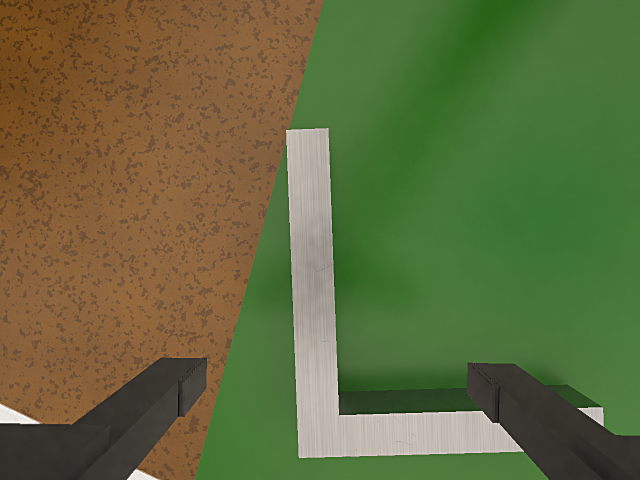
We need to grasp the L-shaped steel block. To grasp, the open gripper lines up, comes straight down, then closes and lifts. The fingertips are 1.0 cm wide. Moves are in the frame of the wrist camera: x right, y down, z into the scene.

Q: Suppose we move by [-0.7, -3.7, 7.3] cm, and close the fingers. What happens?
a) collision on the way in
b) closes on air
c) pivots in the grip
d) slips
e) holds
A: c

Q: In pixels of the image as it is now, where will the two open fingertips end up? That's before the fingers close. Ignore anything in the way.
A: [228, 256] and [405, 258]

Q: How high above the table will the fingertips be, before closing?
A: 1.5 cm

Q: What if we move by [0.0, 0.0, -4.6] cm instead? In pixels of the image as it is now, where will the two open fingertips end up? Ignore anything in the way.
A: [159, 428] and [528, 435]

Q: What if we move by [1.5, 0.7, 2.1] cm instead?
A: [258, 375] and [488, 379]

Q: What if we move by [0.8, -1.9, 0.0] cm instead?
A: [230, 317] and [490, 321]

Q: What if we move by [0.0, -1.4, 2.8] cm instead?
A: [224, 317] and [444, 321]

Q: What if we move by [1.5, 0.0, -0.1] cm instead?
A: [251, 374] and [513, 378]

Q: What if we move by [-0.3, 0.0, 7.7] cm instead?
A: [238, 329] and [412, 332]

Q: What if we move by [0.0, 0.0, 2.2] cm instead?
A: [221, 356] and [448, 360]
